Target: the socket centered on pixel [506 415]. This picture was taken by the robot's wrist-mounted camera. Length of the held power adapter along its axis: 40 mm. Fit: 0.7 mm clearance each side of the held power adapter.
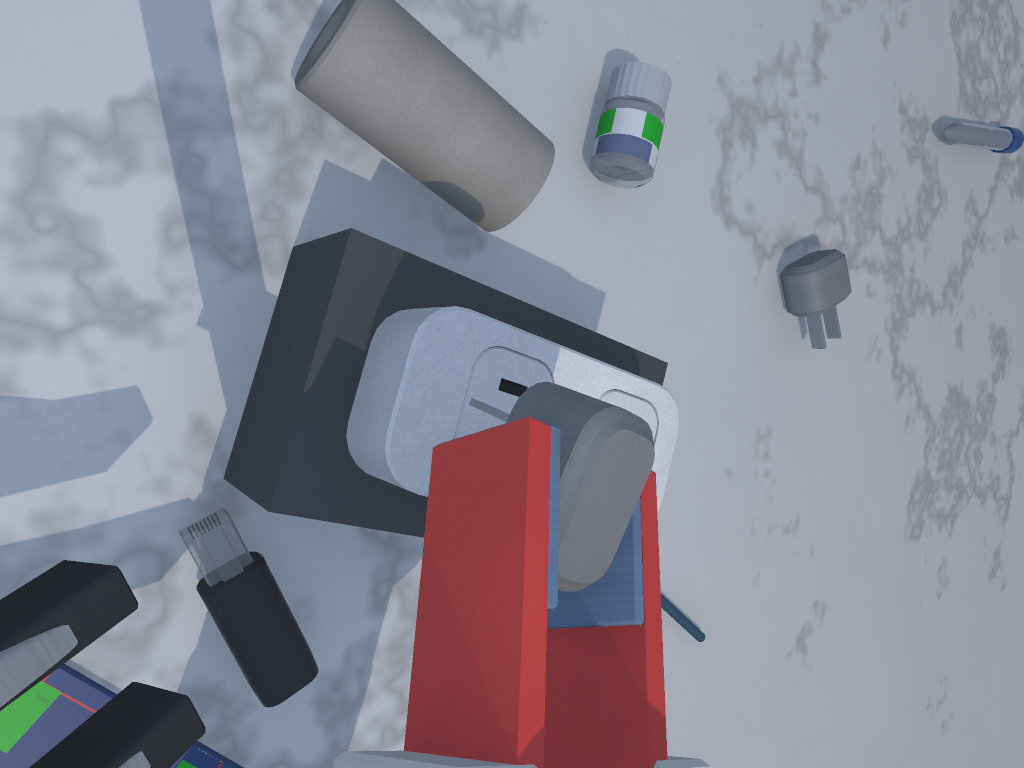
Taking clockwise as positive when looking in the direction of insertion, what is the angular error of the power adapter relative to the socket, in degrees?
5°
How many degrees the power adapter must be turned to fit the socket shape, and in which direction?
5° counterclockwise
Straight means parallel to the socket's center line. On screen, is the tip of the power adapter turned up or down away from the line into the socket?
up
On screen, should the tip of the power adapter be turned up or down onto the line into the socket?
down
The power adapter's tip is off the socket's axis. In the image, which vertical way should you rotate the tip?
Down
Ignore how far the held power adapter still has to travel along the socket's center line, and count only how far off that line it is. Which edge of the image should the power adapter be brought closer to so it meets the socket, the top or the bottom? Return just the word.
top
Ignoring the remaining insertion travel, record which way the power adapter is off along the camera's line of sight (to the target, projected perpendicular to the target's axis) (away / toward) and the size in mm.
Toward, 14.1 mm
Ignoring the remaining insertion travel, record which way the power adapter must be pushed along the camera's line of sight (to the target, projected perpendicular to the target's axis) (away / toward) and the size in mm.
Away, 14.1 mm
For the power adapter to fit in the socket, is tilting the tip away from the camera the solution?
Yes
